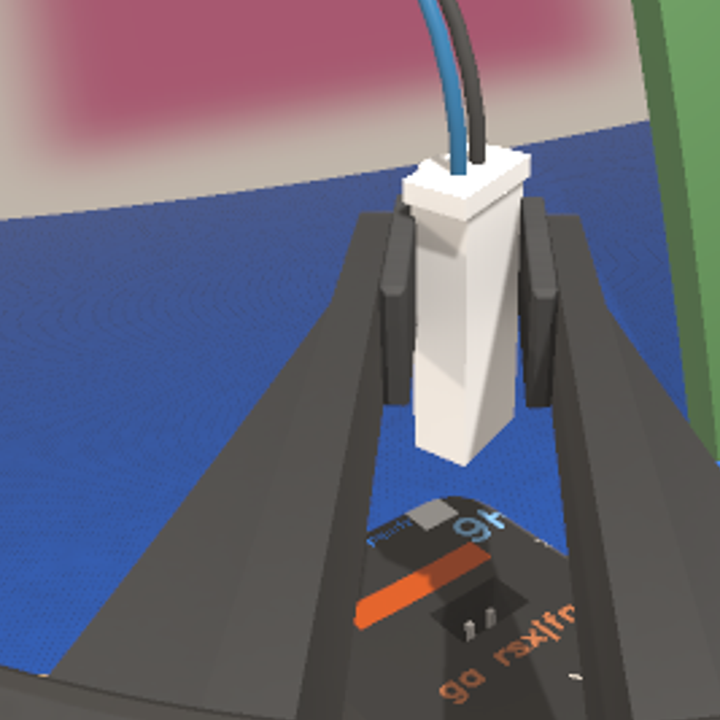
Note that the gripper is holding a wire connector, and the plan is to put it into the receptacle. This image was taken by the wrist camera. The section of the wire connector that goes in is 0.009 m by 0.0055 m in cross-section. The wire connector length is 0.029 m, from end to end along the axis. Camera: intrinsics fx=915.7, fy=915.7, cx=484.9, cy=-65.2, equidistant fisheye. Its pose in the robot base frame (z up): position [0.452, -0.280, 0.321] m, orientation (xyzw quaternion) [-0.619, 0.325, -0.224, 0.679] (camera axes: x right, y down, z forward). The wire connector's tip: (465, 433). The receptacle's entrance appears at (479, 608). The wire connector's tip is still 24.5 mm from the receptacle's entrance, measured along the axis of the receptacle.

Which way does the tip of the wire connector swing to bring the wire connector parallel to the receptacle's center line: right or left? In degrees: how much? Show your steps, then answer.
Tip at (465, 433)
20 mm back along its center line: (467, 260)
If it were straight, that would be at (453, 253)
The difference has a component of 13.2 px right
At about 11.45 px/mm, that's 13.2 / 11.45 = 1.2 mm
Its back end leans asin(1.2 / 20) = 3° that way, so its tip points left
=> 3 degrees right

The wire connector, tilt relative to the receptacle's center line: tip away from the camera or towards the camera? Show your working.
If it were straight, the wire connector would be seen about 54° from end-on
It's seen about 50° from end-on
Its back end leans 54 - 50 = 4° towards the camera, so its tip points away from the camera
=> away

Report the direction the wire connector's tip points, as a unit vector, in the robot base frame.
[0.00, 0.25, -0.97]

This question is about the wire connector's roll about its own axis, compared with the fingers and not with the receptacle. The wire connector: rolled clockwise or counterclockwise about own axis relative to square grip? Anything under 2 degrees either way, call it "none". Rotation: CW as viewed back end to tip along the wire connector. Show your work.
Across its tip, its midline runs from (441, 424) to (490, 443)
Square in the fingers, that would run from (437, 433) to (494, 434)
So it's rolled about 32° clockwise
=> clockwise

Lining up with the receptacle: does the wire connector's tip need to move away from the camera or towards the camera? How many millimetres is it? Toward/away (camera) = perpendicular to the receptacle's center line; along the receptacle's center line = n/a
1.4 mm towards

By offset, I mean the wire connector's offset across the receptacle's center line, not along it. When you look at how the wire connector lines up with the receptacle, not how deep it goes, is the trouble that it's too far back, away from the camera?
Yes

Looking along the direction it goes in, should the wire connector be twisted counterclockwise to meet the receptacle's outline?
No.

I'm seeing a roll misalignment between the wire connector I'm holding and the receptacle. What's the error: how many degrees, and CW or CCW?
18° CCW

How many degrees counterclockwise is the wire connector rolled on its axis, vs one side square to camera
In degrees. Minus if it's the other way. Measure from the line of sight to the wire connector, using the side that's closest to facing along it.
-32

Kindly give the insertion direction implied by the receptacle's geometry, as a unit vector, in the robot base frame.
[0.00, 0.17, -0.99]

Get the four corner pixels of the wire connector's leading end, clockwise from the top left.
(415, 448), (466, 401), (513, 419), (464, 469)

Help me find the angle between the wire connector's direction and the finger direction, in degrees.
90

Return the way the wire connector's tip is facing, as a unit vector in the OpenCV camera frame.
[-0.02, 0.99, 0.16]

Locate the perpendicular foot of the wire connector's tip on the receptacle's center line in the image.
(467, 442)

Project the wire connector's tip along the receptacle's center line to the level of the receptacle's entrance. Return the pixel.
(477, 600)
